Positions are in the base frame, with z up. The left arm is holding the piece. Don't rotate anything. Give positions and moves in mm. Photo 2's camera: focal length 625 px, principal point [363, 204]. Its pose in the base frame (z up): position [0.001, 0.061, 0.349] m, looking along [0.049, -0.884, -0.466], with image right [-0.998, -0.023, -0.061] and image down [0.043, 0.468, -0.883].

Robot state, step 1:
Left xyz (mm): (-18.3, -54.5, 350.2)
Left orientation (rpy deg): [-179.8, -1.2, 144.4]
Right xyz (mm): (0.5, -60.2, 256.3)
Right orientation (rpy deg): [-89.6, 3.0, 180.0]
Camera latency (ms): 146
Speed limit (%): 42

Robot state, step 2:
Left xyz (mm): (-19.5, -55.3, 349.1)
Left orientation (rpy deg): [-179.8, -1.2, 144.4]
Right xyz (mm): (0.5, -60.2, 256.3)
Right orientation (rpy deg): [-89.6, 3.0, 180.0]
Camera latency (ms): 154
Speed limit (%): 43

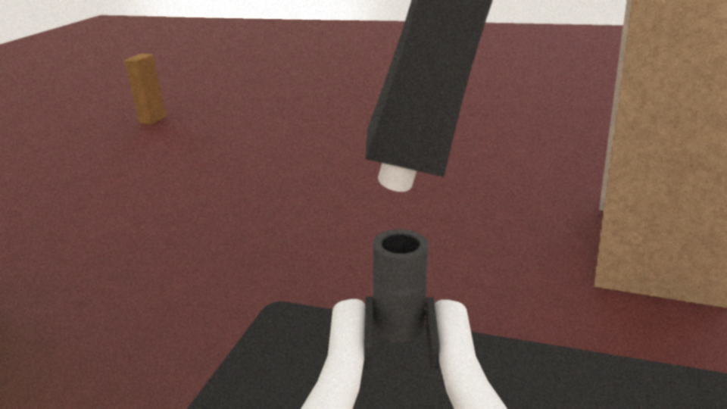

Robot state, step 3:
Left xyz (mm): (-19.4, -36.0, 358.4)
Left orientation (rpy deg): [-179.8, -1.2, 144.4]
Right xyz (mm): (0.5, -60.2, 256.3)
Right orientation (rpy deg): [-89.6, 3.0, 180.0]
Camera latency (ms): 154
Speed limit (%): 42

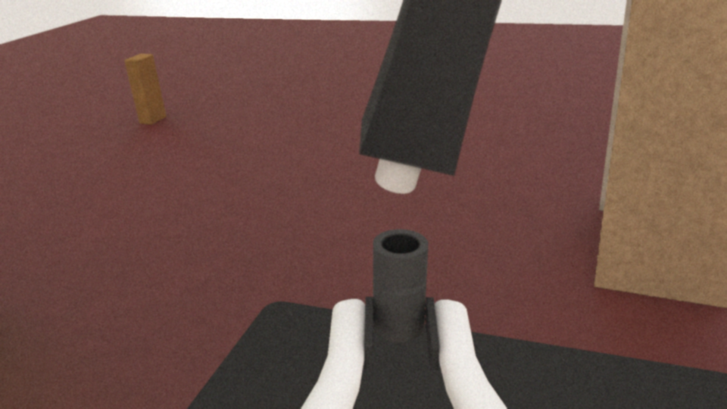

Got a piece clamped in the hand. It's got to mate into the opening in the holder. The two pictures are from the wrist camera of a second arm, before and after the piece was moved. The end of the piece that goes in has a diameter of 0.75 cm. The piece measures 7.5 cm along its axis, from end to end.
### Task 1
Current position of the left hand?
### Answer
(-19.4, -36.0, 358.4)
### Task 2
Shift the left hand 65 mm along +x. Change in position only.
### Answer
(65.0, 0.0, 0.0)
